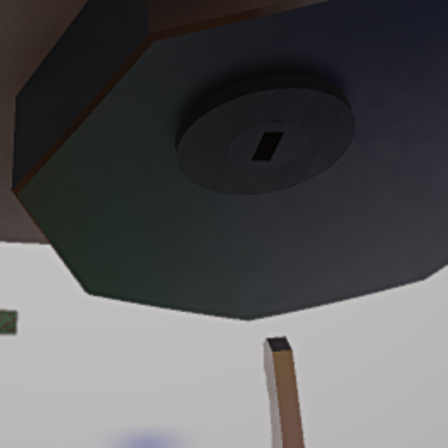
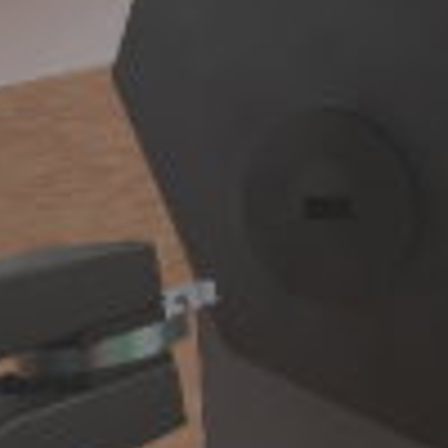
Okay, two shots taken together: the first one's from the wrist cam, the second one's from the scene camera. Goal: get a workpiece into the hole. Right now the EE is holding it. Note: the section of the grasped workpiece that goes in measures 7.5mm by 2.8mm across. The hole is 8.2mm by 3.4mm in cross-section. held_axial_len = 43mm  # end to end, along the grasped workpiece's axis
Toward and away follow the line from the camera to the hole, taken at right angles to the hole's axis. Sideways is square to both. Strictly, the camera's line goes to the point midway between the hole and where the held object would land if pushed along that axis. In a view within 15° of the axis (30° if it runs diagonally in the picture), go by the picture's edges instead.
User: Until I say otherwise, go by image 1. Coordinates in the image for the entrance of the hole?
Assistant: [267, 146]

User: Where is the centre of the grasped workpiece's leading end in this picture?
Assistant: [274, 339]

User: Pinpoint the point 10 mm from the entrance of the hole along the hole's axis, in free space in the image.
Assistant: [278, 197]

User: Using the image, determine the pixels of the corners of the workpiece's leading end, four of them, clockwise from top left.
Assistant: [266, 337], [285, 336], [282, 341], [263, 343]

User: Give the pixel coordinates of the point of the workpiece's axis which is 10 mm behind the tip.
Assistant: [282, 407]

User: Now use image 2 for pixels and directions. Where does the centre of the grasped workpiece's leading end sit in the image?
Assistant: [208, 288]

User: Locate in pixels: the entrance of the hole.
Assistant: [327, 208]

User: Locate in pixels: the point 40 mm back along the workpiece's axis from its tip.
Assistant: [68, 356]

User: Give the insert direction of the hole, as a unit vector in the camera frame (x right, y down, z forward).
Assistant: [0.37, 0.00, 0.93]

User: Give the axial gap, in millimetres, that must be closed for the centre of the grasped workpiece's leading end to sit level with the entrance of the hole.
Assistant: 34.5 mm

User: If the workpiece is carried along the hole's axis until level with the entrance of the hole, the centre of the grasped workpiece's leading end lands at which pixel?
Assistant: [322, 241]

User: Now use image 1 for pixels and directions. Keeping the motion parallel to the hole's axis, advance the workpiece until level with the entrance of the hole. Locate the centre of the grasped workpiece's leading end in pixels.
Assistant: [239, 142]

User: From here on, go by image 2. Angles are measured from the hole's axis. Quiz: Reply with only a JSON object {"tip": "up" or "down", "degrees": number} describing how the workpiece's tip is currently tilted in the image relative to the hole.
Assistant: {"tip": "up", "degrees": 2}

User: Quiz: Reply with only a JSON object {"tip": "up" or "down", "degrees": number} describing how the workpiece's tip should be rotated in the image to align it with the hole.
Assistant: {"tip": "down", "degrees": 2}

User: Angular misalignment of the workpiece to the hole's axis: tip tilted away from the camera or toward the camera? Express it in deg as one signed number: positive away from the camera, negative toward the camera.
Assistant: 1

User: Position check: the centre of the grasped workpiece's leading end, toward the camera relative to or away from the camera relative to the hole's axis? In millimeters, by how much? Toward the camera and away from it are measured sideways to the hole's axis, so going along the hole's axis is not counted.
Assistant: Away, 2.8 mm

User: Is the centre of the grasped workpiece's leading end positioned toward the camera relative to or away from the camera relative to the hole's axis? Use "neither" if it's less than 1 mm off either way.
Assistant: Away

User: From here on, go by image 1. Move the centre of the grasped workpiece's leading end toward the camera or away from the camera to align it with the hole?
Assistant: Away

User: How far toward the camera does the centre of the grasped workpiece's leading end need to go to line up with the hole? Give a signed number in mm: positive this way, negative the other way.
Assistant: -3.0
